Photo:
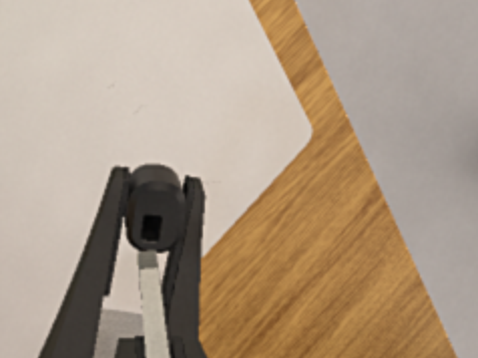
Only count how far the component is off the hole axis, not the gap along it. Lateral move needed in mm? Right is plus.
2 mm
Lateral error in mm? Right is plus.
-2 mm
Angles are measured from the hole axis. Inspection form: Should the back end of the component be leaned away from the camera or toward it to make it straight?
The back end should be leaned 2° toward the camera.
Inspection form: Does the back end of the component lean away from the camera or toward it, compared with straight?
The back end leans 2° away from the camera.
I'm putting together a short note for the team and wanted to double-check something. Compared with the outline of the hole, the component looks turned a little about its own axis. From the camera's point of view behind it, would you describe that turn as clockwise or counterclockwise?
Counterclockwise
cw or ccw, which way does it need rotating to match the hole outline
cw
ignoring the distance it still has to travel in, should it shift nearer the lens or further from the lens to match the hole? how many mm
further from the lens, 1 mm
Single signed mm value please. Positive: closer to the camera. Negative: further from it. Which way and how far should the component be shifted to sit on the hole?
-1
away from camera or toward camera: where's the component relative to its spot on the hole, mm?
toward camera, 1 mm
